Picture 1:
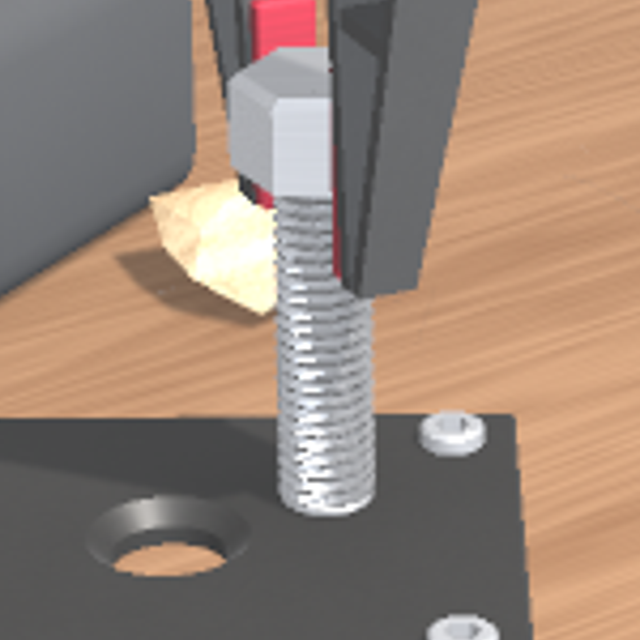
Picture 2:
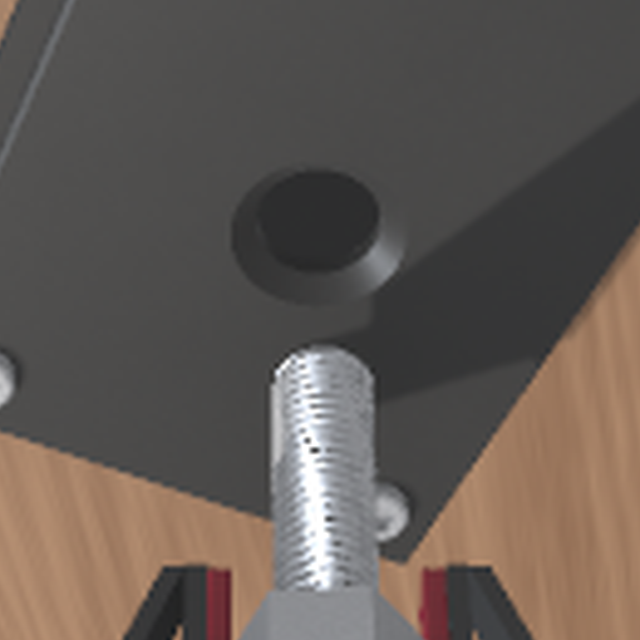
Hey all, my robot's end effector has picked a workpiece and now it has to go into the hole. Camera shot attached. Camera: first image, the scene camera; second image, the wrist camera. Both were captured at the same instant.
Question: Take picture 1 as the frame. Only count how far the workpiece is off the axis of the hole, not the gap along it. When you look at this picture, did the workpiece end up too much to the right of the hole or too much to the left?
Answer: right
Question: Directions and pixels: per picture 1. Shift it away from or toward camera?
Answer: Toward
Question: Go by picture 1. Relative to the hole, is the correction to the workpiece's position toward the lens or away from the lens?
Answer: Toward the lens
